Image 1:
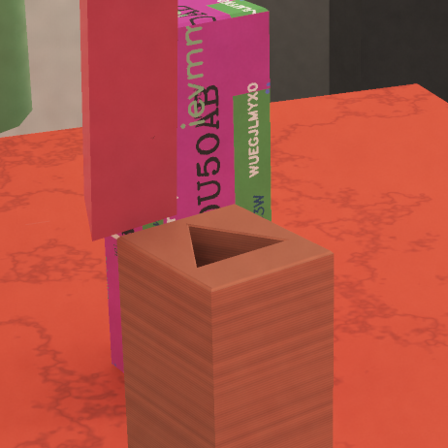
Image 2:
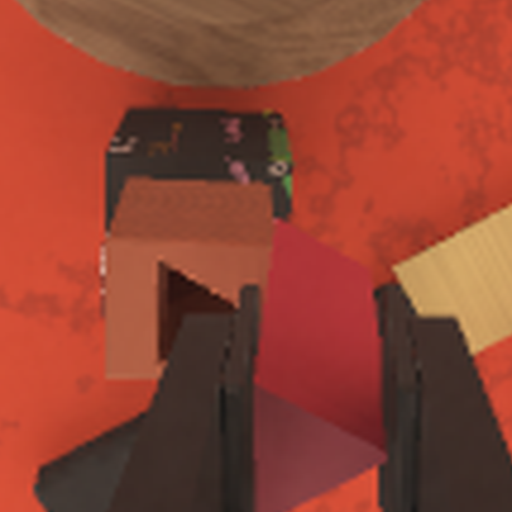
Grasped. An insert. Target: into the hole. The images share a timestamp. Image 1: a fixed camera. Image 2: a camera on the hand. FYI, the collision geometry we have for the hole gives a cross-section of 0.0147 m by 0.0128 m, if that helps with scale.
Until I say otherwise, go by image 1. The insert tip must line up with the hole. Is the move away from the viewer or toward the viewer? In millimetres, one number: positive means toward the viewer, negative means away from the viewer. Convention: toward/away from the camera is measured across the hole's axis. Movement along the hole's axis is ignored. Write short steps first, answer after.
Image 1: leading end at (117, 217), hole at (223, 243)
Image 2: leading end at (308, 268), hole at (189, 313)
Let g be the gap along the axis, d the offset away from image 1's camera, and s the offset to the right in image 1
s ≈ -14.4 mm
In image 1 it looks 3.9 mm out along the axis: 0.92 g + 0.39 d + 0.01 s = 3.9
In image 2 it looks 15.0 mm across the axis (right is positive): 0.87 d - 0.49 s = 15.0
Solving: g = 0.5 mm, d = 9.1 mm
So: 9.1
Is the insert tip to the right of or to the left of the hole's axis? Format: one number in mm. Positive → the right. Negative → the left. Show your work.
Leading end at (117, 217), hole at (223, 243)
Gap along the axis ≈ 0.6 mm
Pushed straight in, it lands at (118, 221)
Its miss has a component of 105.0 px to the left
Scale that way ≈ 7.28 px/mm
Offset = 105.0 / 7.28 = 14.4 mm
So: -14.4
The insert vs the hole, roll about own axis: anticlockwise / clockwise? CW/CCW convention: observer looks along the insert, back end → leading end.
Anticlockwise
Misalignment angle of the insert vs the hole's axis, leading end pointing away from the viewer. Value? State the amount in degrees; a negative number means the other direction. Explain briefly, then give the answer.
Leading end at (117, 217)
30 mm back along its center line: (115, 10)
If it were straight, that would be at (106, 7)
The difference has a component of 3.3 px toward the viewer
At about 1.93 px/mm, that's 3.3 / 1.93 = 1.7 mm
Its back end leans asin(1.7 / 30) = 3° that way, so its leading end points away from the viewer
So: 3
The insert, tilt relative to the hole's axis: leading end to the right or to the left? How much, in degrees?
Left, 2 degrees
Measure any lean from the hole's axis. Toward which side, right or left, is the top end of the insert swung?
right
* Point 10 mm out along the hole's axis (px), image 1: (222, 173)
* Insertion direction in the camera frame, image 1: [0.01, 0.92, 0.40]
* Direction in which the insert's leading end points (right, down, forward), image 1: [-0.03, 0.89, 0.45]
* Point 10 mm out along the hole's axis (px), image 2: (187, 339)
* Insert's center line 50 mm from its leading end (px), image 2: (302, 421)
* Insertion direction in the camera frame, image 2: [-0.07, -0.31, 0.95]
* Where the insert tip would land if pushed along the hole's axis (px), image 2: (307, 267)
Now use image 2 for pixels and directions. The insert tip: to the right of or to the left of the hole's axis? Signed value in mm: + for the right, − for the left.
16.0
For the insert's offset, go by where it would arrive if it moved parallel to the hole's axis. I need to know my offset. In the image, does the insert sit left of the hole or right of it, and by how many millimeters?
Right of it, 16.0 mm
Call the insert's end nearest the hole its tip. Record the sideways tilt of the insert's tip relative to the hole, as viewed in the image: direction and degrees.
Right, 4°
